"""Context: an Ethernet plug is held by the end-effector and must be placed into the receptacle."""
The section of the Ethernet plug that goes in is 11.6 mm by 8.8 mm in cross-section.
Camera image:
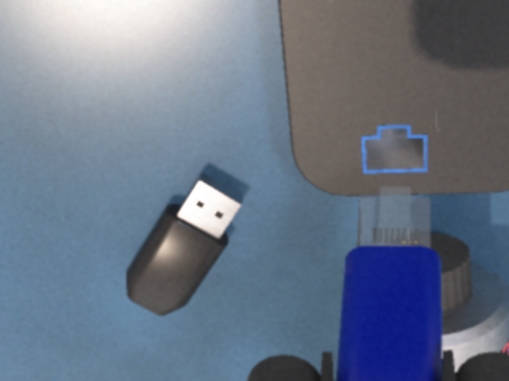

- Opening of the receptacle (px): (394, 154)
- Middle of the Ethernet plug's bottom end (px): (395, 211)
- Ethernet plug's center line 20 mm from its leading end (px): (392, 295)
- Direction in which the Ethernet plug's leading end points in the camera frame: [0.02, -0.74, 0.67]
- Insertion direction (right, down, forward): [0.00, -0.60, 0.80]
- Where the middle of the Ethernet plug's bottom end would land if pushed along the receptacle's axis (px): (395, 102)
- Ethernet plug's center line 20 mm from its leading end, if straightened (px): (395, 275)
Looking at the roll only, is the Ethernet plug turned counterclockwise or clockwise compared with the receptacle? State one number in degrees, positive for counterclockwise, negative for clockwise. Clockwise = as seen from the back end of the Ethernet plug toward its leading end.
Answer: -1
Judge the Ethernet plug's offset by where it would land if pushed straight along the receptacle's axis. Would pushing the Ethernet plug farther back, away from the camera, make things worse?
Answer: No
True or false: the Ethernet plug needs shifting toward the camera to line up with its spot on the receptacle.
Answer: False
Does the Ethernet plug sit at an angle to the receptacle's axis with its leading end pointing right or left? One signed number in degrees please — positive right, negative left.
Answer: 1
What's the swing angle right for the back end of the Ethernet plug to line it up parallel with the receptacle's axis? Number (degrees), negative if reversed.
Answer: 1
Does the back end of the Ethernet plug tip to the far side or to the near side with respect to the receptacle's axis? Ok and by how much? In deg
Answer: 11° to the far side
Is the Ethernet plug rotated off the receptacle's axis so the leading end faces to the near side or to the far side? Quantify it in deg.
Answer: 11° to the near side
